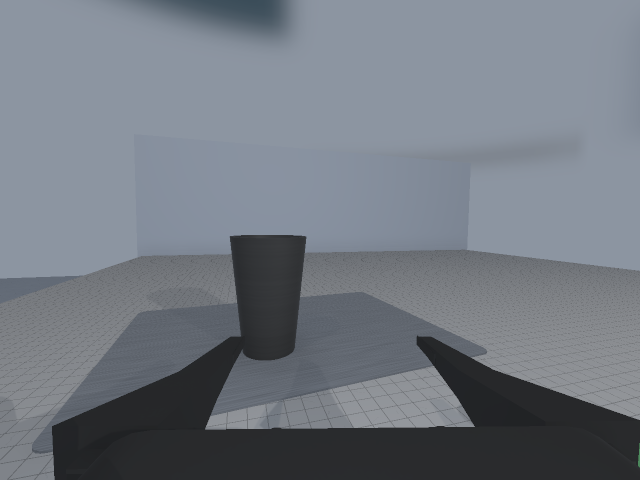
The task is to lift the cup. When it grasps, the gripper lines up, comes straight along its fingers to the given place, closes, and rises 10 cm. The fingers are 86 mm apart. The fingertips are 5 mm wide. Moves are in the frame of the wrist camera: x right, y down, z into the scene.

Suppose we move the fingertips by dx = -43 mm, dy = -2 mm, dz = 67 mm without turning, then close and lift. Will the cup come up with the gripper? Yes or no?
No

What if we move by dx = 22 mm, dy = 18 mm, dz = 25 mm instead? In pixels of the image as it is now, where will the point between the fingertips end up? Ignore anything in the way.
(367, 355)

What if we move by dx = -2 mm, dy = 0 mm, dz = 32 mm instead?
(326, 321)

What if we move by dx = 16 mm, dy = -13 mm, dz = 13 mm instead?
(360, 308)

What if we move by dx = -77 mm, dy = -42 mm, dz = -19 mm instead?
(154, 259)
